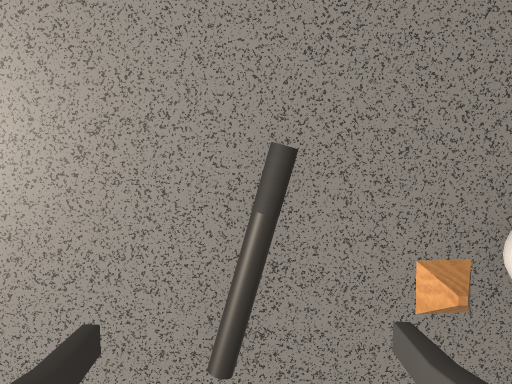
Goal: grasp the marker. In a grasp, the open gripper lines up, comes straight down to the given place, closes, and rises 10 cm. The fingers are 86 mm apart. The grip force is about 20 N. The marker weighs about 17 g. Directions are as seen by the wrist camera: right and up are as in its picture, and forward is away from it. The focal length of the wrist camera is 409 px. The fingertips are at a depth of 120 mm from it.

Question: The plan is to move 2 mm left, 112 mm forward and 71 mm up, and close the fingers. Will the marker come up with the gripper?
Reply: Yes
